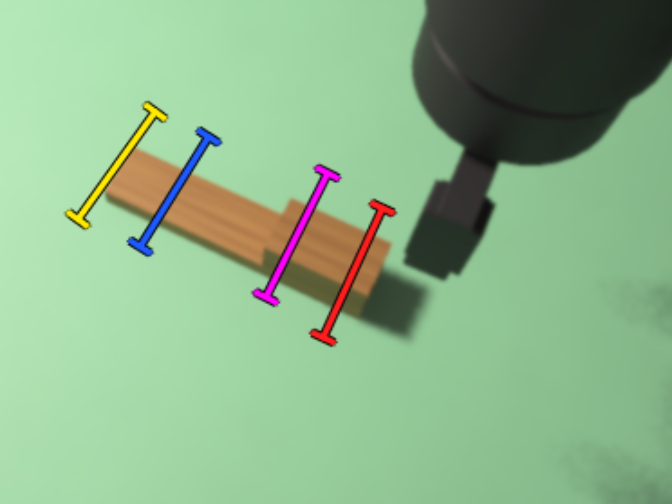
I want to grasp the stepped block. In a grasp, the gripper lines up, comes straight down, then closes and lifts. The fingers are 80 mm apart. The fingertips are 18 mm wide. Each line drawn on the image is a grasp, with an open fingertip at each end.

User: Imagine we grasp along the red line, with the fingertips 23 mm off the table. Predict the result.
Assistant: It's held firmly, and lifts cleanly.
